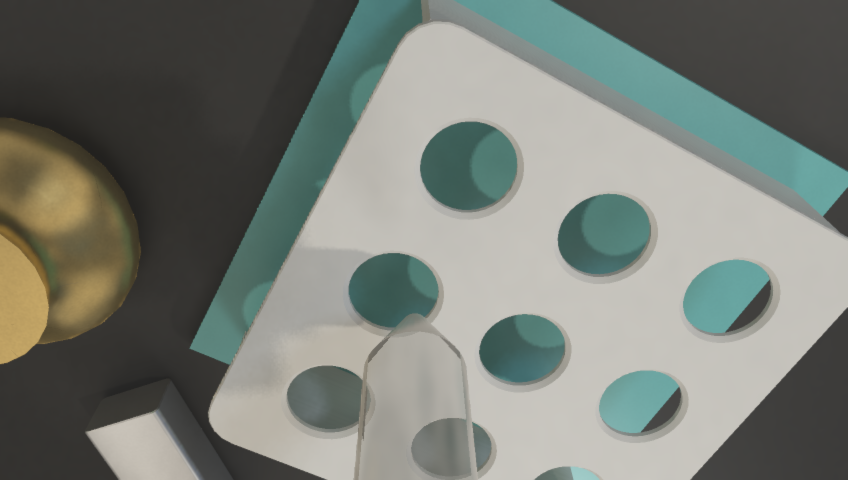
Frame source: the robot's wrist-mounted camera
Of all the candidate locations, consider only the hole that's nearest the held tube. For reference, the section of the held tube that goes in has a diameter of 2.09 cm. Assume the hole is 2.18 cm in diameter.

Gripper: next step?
Shift the held tube 5.0 mm to the left and 1.3 mm further from the camera. Then slide it straight in.

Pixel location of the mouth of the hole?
[393, 295]

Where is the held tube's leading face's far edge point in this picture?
[414, 333]

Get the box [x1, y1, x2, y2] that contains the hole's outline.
[347, 255, 438, 333]

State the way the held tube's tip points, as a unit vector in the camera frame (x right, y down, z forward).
[-0.01, -0.46, 0.89]

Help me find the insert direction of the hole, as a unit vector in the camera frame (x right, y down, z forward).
[-0.02, -0.46, 0.89]

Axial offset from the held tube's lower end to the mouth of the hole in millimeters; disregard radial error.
14.0 mm
